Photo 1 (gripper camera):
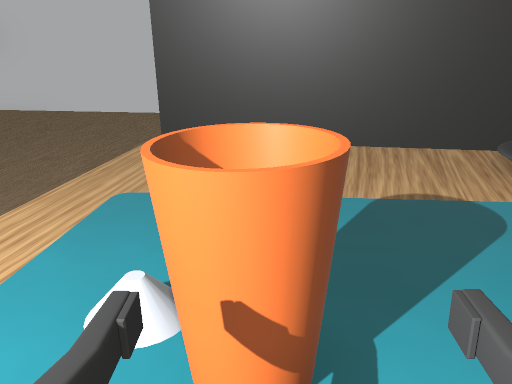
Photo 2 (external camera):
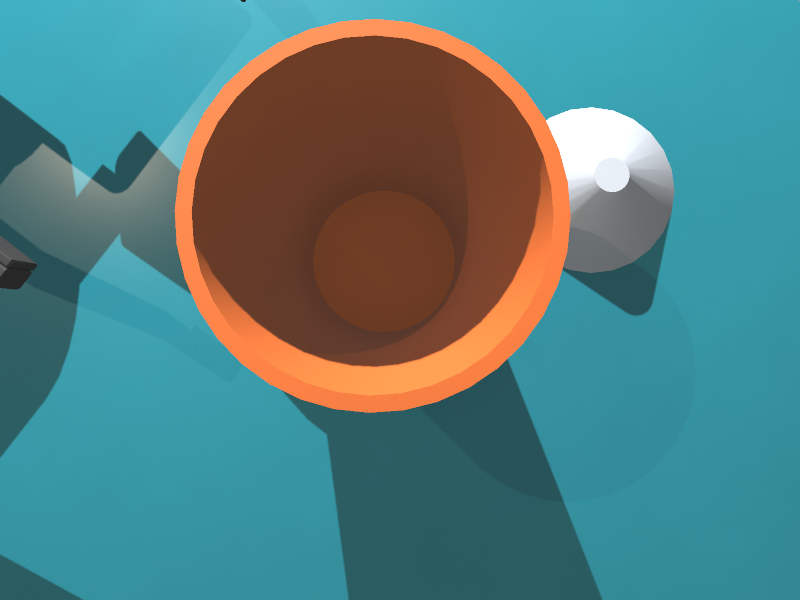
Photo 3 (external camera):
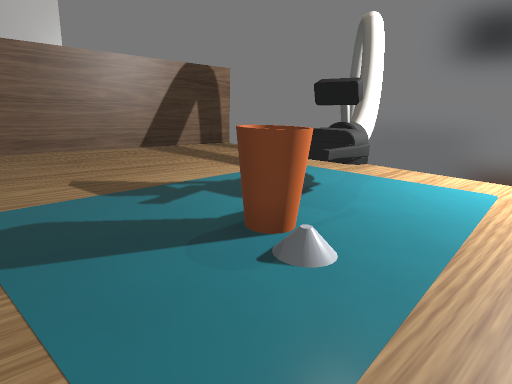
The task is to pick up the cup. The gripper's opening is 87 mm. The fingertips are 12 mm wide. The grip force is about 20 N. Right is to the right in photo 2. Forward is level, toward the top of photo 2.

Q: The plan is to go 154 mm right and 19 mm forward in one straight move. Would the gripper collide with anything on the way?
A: Yes
